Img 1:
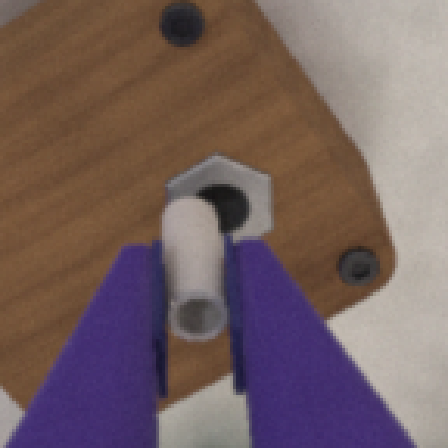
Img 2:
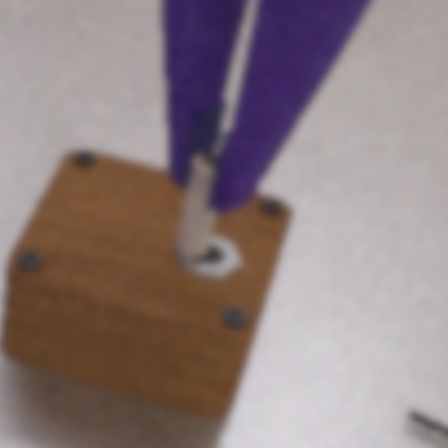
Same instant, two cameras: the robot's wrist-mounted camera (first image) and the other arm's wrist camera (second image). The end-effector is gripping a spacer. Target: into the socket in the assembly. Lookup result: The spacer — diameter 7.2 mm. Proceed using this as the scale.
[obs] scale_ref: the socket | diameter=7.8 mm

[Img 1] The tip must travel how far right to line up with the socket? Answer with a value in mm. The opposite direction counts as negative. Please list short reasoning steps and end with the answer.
Tip at (189, 221), socket at (220, 209)
Gap along the axis ≈ 0.2 mm
Pushed straight in, it lands at (189, 220)
Its miss has a component of 31.9 px left
Scale that way ≈ 7.73 px/mm
Offset = 31.9 / 7.73 = 4.1 mm
Final answer: 4.1
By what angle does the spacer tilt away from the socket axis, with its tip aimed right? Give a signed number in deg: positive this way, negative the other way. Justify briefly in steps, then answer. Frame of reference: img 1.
Tip at (189, 221)
20 mm back along its center line: (196, 303)
If it were straight, that would be at (193, 304)
The difference has a component of 3.8 px right
At about 8.62 px/mm, that's 3.8 / 8.62 = 0.4 mm
Its back end leans asin(0.4 / 20) = 1° that way, so its tip points left
Final answer: -1
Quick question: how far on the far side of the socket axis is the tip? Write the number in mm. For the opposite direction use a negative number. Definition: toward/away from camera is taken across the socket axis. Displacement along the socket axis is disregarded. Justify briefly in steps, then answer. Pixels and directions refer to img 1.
Img 1: tip at (189, 221), socket at (220, 209)
Img 2: tip at (190, 245), socket at (208, 253)
Let g be the gap along the axis, d the offset away from img 1's camera, and s the offset to the right in img 1
s ≈ -4.1 mm
In img 1 it looks 1.3 mm out along the axis: 0.48 g + 0.88 d + 0.02 s = 1.3
In img 2 it looks 0.9 mm out along the axis: 0.79 g - 0.51 d - 0.34 s = 0.9
Solving: g = 0.3 mm, d = 1.4 mm
Final answer: 1.4
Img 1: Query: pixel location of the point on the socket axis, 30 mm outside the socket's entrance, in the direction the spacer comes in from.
(232, 338)
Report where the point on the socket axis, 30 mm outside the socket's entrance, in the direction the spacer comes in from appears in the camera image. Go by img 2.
(236, 141)
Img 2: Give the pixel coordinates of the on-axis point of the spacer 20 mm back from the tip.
(209, 173)
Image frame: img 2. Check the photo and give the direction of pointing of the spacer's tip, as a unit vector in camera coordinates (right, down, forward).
[-0.07, 0.66, 0.75]
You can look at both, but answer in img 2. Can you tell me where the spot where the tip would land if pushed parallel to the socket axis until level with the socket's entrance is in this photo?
(190, 246)
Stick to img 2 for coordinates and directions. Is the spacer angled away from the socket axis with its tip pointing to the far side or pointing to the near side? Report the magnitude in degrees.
far side, 1 deg
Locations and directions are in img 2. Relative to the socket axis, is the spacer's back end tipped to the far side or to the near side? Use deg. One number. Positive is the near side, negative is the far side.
1
